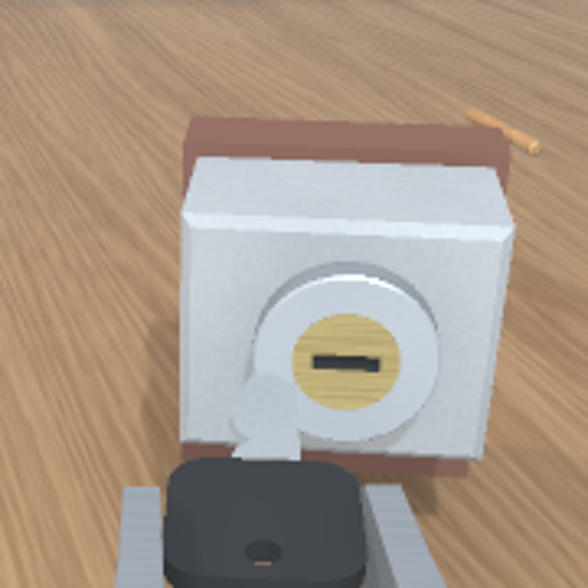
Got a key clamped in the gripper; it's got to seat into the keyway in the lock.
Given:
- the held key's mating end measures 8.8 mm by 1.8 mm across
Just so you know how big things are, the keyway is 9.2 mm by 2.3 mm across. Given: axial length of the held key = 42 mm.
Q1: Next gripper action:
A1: Swing the key's back end 3° left and 3° towards the camera, pivoting on its leading end. Move the key 11 mm right and 1 mm away from the camera. Then guide it straight in.
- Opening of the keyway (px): (345, 362)
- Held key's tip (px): (262, 379)
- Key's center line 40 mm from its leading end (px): (263, 574)
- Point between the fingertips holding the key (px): (259, 521)
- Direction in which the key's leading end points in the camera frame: [0.06, -0.51, 0.86]
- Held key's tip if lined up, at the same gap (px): (346, 388)
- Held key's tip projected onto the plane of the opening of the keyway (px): (265, 354)
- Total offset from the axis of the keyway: 11 mm
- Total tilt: 4°
